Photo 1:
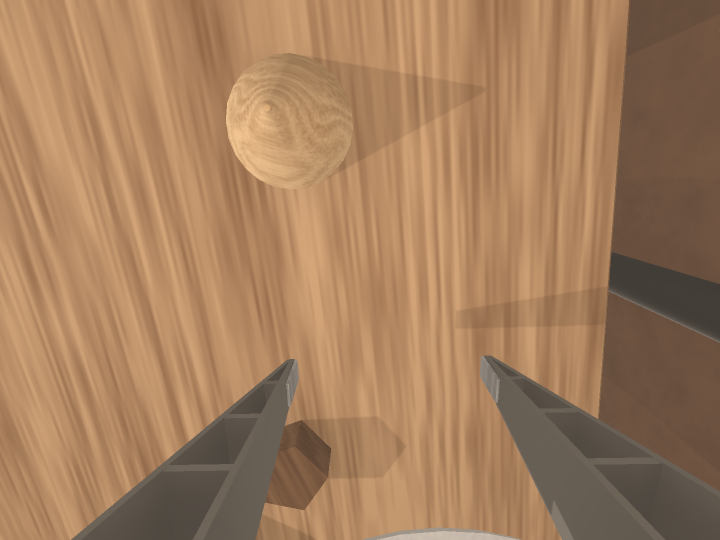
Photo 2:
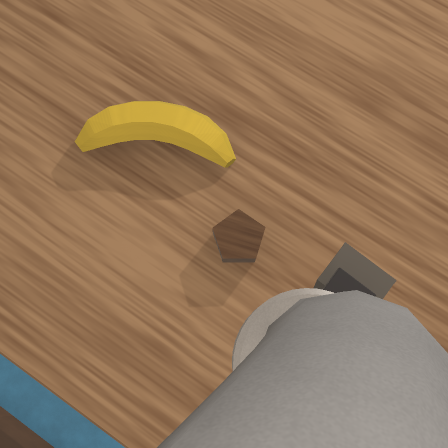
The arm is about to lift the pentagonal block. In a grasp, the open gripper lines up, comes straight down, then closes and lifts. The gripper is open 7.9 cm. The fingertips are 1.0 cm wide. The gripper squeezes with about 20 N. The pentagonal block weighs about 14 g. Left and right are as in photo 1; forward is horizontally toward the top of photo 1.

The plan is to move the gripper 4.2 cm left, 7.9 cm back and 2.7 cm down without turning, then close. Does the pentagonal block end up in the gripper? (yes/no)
yes
